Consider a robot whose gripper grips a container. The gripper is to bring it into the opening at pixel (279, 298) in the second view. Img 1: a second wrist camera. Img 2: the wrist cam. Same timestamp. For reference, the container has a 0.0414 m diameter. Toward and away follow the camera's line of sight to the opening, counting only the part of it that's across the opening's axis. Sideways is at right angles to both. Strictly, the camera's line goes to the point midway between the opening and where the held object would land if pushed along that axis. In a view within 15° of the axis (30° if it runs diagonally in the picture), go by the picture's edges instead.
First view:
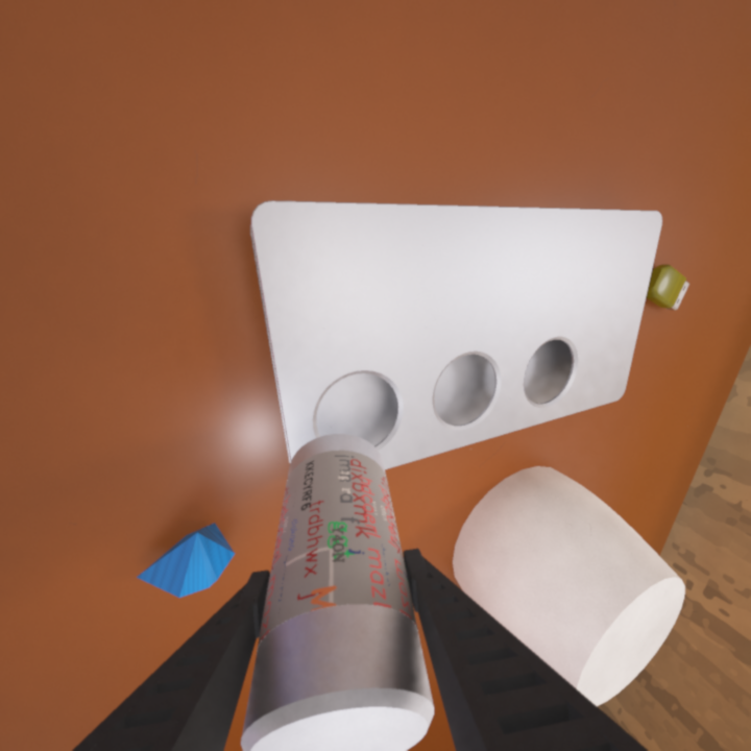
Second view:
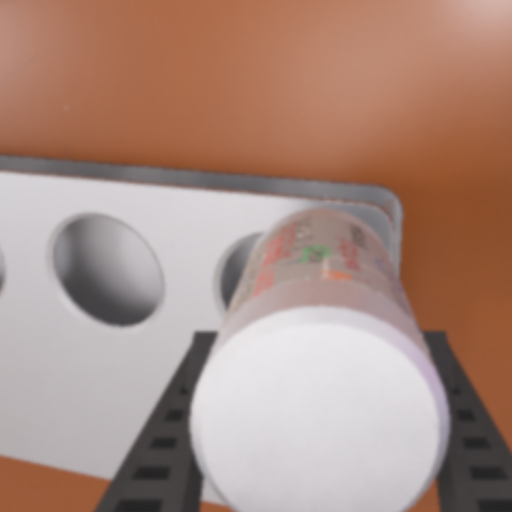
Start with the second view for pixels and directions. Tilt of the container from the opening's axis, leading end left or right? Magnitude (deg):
9° left
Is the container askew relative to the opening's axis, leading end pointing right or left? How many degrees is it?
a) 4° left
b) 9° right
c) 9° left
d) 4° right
c
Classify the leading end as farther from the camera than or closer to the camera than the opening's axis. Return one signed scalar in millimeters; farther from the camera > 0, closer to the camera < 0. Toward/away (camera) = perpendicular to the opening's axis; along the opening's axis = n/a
-22.3
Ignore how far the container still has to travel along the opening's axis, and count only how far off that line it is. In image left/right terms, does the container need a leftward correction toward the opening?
Yes
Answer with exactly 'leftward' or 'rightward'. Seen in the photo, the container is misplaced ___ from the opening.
rightward
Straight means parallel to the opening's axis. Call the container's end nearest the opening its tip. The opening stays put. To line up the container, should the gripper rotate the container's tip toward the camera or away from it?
Rotate the tip 16° toward the camera.
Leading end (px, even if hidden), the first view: x=337, y=468
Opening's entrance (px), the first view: x=360, y=416
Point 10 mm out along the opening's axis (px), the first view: x=367, y=425
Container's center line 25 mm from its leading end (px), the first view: x=337, y=516
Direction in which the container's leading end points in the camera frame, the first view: [-0.12, -0.45, 0.88]
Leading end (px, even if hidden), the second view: x=319, y=277
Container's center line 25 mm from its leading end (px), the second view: x=319, y=309
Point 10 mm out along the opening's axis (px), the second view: x=269, y=314
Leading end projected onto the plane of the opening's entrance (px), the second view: x=331, y=259
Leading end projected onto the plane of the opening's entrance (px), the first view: x=330, y=453
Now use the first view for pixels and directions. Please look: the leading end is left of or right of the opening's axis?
Left
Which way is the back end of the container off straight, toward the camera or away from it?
Away from the camera, by 2°.
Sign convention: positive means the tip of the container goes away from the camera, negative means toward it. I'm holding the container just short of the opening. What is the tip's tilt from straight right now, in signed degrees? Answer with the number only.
-2
